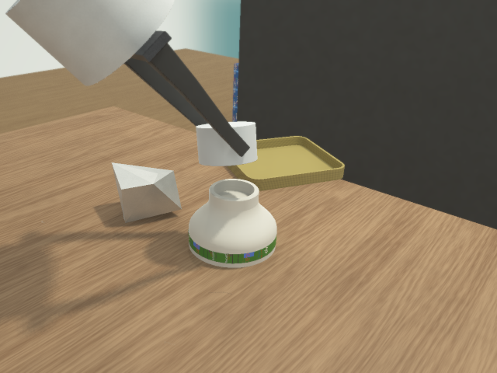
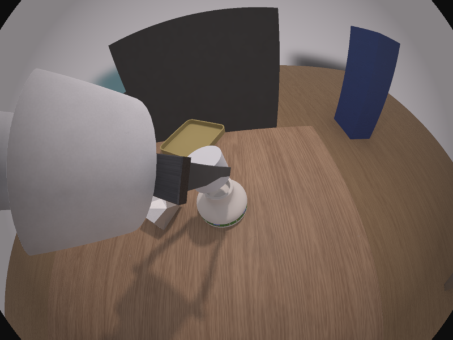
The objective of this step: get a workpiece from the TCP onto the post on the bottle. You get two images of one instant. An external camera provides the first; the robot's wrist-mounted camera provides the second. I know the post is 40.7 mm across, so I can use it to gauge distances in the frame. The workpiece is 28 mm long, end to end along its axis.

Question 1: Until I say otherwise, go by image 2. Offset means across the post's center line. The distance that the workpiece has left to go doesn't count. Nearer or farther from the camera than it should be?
nearer
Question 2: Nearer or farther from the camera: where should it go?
farther
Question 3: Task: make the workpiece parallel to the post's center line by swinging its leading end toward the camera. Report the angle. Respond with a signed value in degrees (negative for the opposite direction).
-9.9
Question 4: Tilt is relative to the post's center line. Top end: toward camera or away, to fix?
toward
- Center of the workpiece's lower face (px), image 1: (228, 160)
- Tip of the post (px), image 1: (234, 188)
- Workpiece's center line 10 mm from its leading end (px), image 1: (227, 148)
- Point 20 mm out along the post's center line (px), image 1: (234, 166)
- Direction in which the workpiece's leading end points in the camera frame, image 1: [0.06, 0.97, 0.22]
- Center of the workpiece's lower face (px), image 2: (211, 177)
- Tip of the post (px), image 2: (217, 186)
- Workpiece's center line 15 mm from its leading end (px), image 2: (205, 168)
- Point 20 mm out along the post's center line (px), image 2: (214, 176)
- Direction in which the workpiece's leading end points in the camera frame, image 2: [0.34, 0.69, 0.64]
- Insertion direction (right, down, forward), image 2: [0.12, 0.65, 0.75]
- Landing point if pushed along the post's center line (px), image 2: (215, 189)
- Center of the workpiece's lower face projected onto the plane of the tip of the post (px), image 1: (227, 189)
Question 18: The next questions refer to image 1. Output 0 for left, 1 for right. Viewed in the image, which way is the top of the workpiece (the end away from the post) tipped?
0
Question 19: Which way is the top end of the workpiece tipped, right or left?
It's tipped left.
